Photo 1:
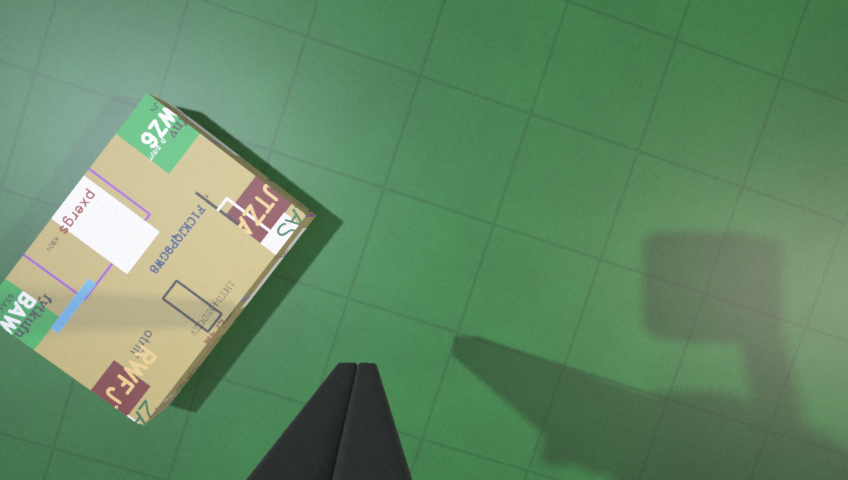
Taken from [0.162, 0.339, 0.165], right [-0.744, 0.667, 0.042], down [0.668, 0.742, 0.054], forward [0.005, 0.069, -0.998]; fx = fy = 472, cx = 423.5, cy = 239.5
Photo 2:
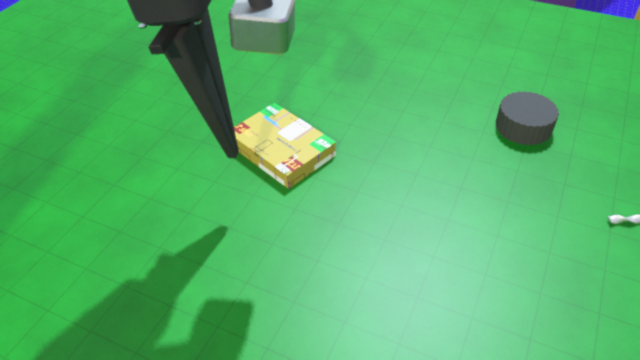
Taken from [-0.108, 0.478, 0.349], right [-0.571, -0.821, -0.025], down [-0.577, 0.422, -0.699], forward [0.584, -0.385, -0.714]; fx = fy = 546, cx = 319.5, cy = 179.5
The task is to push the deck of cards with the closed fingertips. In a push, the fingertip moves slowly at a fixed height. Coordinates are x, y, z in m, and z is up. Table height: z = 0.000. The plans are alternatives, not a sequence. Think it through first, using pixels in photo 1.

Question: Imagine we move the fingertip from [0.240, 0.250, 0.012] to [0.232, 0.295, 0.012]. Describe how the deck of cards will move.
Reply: Center of mass: [158, 260]
Path: [27, 169] to [147, 258]
The line of the push goes through the center of mass.
That leaves almost no lever to turn it.
Answer: It slides along with almost no turn.

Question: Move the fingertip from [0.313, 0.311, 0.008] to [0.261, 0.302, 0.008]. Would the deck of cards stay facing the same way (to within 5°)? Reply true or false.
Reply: Center of mass: [158, 260]
Path: [7, 458] to [104, 331]
The line of the push goes through the center of mass.
That leaves almost no lever to turn it.
Answer: true

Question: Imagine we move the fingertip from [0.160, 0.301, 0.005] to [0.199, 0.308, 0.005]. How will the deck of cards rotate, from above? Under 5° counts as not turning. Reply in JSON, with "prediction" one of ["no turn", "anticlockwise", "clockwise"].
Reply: Center of mass: [158, 260]
Path: [332, 124] to [259, 219]
Looking along the push, its line passes 0.017 m left of the center of mass.
Pushing on the left turns it clockwise.
Answer: {"prediction": "clockwise"}

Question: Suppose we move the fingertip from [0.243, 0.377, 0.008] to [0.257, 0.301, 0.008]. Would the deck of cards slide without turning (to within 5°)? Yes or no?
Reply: Center of mass: [158, 260]
Path: [299, 457] to [111, 322]
Looking along the push, its line passes 0.026 m left of the center of mass.
Pushing on the left turns it clockwise.
Answer: No

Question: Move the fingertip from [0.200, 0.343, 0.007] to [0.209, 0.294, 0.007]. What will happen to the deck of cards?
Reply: Center of mass: [158, 260]
Path: [328, 300] to [205, 207]
Looking along the push, its line passes 0.022 m right of the center of mass.
Pushing on the right turns it counterclockwise.
Answer: It slides, and turns counterclockwise by about 30° (seen from above).

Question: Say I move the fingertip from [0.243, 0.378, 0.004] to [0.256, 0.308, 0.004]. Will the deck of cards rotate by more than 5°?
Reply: Center of mass: [158, 260]
Path: [305, 455] to [135, 331]
Looking along the push, its line passes 0.026 m left of the center of mass.
Pushing on the left turns it clockwise.
Answer: Yes
